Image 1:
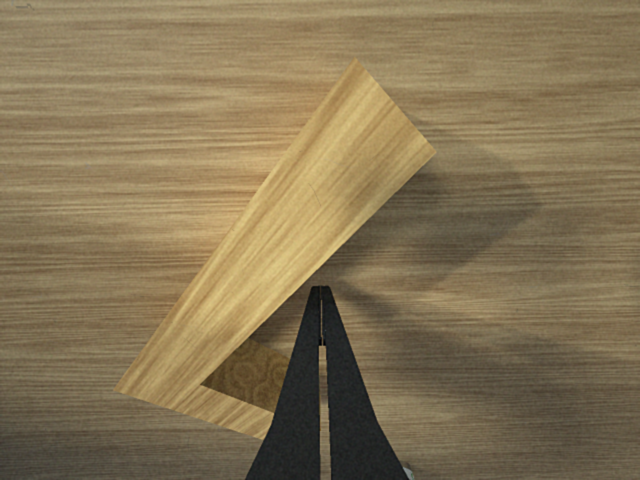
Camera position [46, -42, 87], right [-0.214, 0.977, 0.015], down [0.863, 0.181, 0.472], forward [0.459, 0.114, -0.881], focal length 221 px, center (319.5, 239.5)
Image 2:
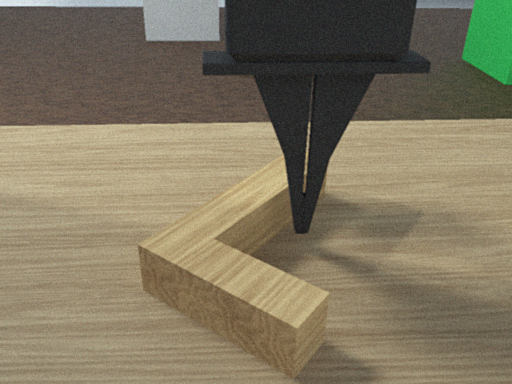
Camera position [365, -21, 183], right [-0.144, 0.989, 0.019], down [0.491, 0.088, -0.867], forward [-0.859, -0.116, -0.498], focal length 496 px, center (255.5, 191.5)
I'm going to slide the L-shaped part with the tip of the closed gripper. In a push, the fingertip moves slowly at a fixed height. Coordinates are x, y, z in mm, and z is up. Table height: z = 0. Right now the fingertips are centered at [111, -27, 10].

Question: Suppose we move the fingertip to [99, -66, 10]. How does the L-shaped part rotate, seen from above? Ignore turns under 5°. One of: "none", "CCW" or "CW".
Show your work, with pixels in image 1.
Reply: The push goes from [320, 288] to [231, 251].
In image 1, it goes mostly left.
The center of mass is at [247, 321]. Projected to the push's height, it's at [250, 311].
The push's line passes above the center of mass.
Pushing left, above the center of mass, turns it counterclockwise.
Answer: CCW
